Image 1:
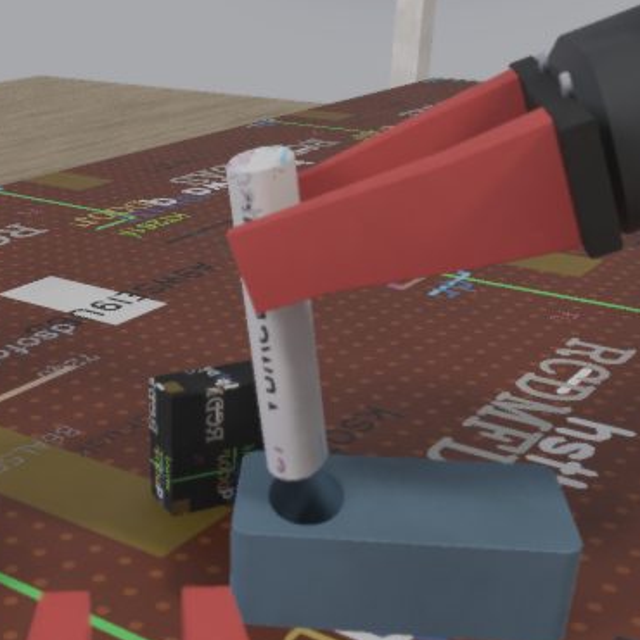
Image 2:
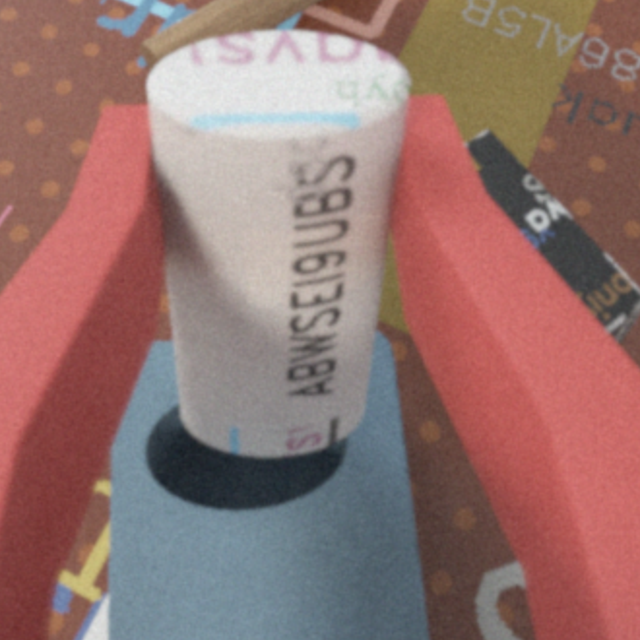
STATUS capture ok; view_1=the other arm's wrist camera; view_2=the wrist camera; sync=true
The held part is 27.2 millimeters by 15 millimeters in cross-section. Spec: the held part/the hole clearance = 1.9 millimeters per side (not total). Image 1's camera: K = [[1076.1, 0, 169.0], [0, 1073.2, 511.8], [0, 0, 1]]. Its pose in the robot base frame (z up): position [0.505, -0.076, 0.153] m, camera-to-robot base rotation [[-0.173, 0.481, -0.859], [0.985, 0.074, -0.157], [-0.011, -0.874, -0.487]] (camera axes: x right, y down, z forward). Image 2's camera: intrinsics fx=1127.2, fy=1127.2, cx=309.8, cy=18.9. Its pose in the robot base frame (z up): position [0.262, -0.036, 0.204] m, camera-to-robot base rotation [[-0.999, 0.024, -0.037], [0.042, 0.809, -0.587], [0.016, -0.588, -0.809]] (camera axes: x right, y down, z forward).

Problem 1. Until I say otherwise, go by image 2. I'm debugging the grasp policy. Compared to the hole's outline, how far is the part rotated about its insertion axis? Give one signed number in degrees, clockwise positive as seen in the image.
2°

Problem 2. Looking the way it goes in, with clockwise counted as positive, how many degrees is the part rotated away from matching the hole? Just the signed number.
+2

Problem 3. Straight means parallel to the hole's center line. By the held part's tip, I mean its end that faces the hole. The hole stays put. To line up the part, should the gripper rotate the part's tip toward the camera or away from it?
Rotate the tip 9° away from the camera.

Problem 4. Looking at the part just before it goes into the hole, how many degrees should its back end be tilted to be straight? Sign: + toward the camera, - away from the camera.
+9°

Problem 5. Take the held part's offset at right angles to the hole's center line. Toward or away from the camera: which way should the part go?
Toward the camera

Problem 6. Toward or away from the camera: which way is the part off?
Away from the camera

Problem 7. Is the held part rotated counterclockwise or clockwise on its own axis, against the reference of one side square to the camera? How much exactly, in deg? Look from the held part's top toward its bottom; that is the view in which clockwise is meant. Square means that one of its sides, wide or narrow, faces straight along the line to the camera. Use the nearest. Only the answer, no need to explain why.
3 deg counterclockwise

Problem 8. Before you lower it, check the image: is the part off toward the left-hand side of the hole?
No

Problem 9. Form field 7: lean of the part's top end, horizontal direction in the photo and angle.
Right, 2°

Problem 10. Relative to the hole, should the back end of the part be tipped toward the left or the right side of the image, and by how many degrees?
Toward the left side, 2 degrees
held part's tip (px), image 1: (297,459)
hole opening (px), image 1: (306,494)
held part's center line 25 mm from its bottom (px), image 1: (285,364)
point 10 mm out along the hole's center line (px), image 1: (308,458)
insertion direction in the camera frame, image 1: [0.01, 0.87, 0.49]
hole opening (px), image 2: (247,444)
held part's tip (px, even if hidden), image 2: (272,410)
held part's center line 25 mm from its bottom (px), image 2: (274,322)
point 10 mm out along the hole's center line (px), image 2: (244,425)
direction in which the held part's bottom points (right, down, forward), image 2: [-0.03, 0.71, 0.70]
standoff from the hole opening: 0.0076 m
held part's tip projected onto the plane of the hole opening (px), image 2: (273,425)
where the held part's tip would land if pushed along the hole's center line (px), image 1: (296,486)
